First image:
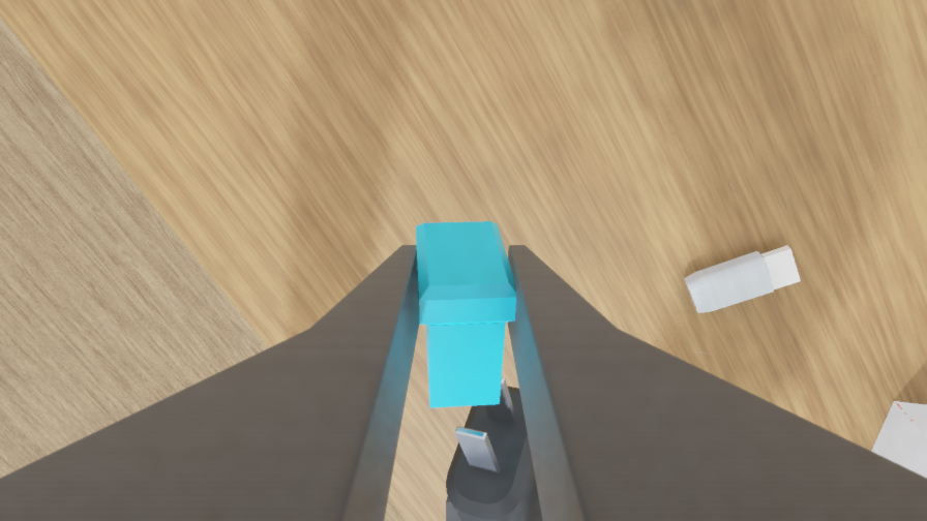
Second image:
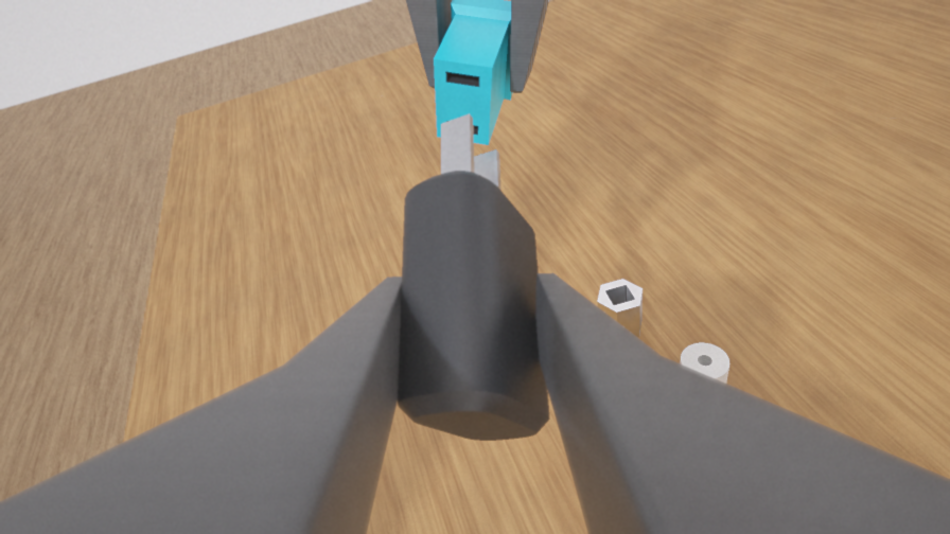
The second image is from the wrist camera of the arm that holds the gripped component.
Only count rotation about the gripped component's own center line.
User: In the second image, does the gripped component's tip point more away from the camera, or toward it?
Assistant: away

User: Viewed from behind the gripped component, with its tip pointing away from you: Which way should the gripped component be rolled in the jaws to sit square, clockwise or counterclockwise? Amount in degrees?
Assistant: 26 degrees clockwise

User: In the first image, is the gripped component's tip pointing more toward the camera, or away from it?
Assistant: toward
